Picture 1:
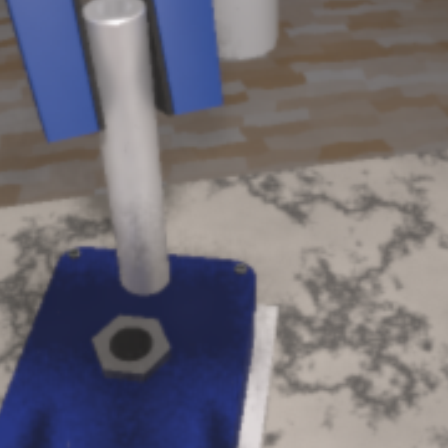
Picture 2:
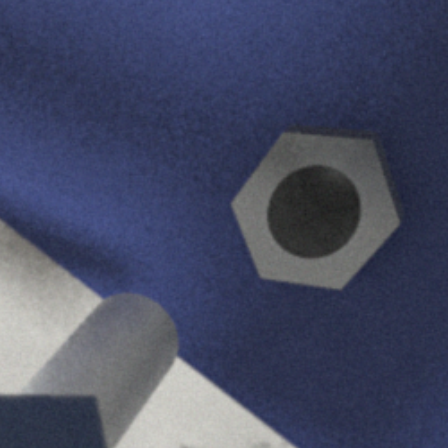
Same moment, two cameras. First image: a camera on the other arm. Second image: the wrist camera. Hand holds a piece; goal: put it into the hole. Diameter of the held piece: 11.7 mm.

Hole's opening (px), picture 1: (130, 343)
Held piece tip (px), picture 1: (145, 276)
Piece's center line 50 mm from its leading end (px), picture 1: (124, 101)
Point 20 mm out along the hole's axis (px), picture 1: (123, 297)
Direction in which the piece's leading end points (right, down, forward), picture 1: [0.08, 0.73, 0.68]
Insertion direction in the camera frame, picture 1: [0.08, 0.73, 0.68]
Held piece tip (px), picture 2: (131, 340)
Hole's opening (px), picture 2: (313, 213)
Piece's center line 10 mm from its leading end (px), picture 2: (102, 377)
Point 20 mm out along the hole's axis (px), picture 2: (279, 266)
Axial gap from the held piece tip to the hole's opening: 39.5 mm
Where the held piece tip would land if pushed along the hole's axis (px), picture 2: (220, 228)
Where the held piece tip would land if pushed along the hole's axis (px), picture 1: (157, 373)
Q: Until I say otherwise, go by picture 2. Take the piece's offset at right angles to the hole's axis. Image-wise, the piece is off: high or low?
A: Low
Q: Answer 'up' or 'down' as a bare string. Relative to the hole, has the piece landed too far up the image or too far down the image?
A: down
